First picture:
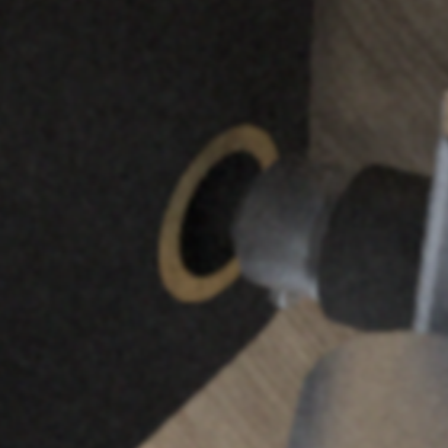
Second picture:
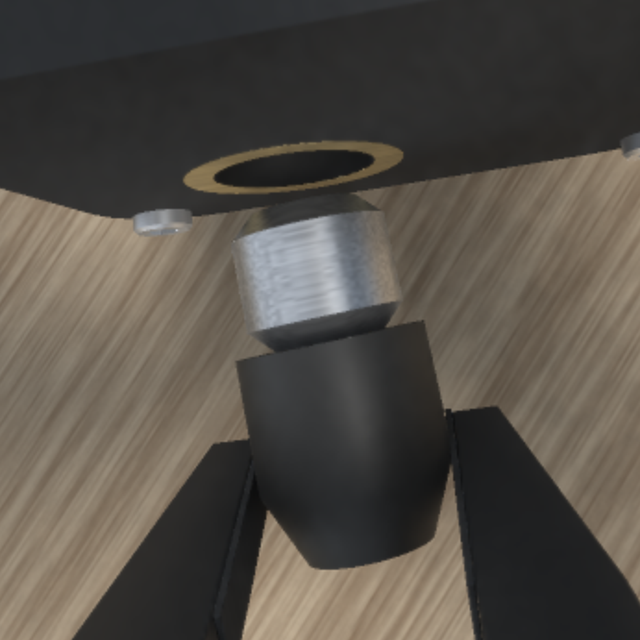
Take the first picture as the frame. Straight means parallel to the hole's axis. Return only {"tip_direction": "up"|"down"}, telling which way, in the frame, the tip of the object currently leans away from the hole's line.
{"tip_direction": "down"}
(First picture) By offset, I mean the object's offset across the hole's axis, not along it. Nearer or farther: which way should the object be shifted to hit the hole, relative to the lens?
Nearer
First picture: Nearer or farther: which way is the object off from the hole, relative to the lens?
Farther
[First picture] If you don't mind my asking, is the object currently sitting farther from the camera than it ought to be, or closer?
farther
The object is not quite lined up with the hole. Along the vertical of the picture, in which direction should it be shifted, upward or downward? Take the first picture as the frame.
Downward
